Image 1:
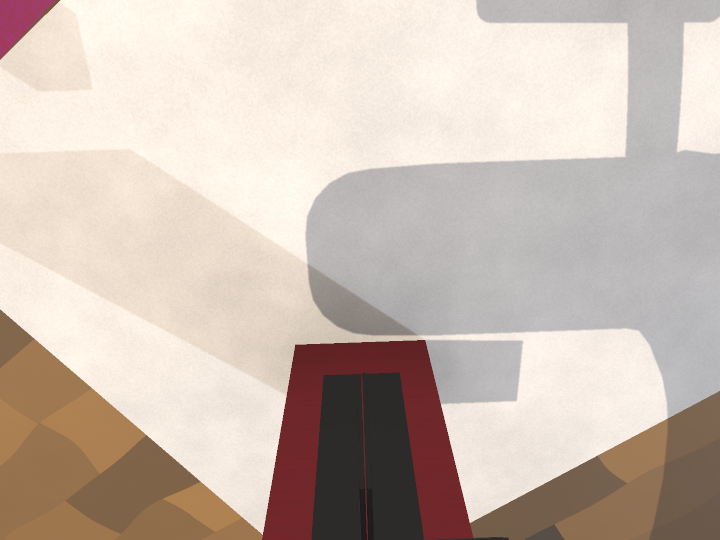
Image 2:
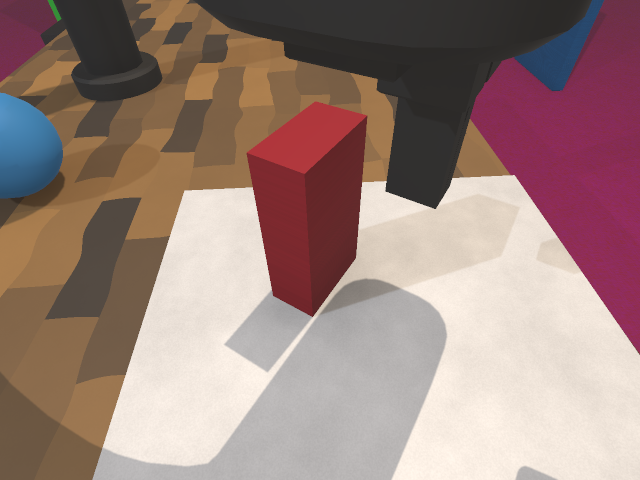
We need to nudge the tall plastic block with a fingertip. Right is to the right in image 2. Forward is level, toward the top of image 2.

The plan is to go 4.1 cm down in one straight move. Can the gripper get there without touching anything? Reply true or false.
true
